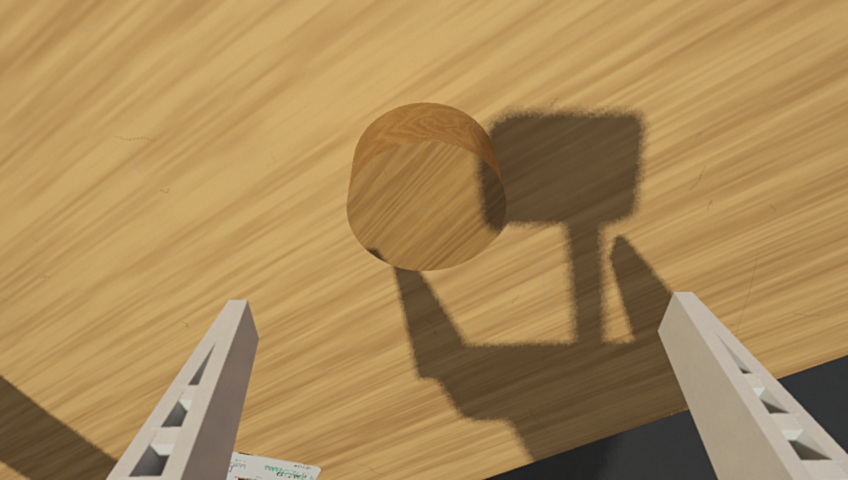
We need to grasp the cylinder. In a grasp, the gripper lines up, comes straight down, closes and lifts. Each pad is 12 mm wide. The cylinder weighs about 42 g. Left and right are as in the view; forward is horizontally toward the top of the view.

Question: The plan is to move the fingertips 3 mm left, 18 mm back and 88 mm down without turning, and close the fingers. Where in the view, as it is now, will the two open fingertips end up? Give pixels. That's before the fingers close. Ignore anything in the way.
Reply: (307, 170) and (552, 167)

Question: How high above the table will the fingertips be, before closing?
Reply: 16 mm

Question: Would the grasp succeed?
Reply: Yes

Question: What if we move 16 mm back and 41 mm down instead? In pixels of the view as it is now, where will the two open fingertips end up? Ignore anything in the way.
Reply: (295, 250) and (598, 245)

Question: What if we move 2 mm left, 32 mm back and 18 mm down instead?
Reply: (285, 350) and (603, 344)

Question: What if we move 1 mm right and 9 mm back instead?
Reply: (264, 347) and (657, 339)

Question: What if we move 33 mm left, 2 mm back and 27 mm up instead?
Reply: (29, 447) and (534, 435)
